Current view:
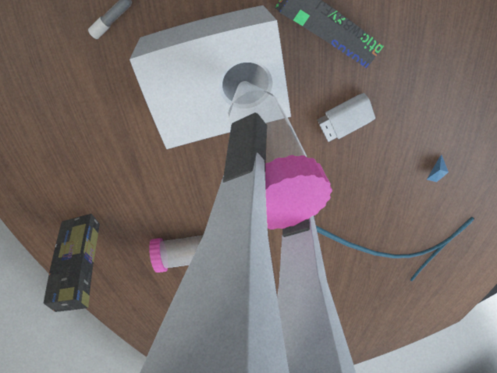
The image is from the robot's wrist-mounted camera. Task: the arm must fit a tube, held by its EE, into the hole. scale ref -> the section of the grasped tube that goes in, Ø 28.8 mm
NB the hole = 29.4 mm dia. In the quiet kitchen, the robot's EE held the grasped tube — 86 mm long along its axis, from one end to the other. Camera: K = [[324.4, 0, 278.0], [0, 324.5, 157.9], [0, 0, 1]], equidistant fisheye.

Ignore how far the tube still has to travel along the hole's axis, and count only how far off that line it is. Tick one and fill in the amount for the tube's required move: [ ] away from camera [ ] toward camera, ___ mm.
Away from camera, 5 mm
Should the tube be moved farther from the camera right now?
Yes
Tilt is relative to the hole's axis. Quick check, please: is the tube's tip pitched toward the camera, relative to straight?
Yes
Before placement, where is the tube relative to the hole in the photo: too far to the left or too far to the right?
It's too far to the left.
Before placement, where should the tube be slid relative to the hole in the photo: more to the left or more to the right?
It should be slid more to the right.
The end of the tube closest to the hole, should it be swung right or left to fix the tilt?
It should be swung right.
